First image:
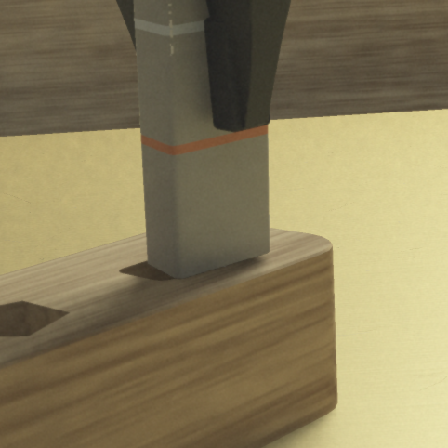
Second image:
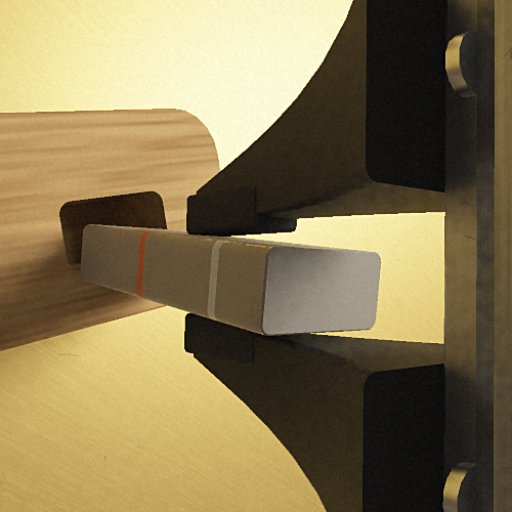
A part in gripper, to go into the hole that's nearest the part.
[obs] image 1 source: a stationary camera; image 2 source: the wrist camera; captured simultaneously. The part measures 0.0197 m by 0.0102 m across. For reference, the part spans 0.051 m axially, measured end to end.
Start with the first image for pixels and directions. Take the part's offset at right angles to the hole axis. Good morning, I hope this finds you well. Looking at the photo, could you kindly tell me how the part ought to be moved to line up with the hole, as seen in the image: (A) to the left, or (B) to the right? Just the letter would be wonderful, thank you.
A
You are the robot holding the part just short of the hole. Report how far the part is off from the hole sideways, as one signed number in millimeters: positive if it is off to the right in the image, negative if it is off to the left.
+4.4 mm
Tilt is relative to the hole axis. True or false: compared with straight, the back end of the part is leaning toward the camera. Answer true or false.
true
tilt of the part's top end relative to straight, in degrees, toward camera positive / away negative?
+7°
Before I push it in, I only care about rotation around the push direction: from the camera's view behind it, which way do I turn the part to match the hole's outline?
Counterclockwise
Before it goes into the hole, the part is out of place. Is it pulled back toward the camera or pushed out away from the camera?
Pulled back
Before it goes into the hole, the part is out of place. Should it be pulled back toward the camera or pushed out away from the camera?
Pushed out
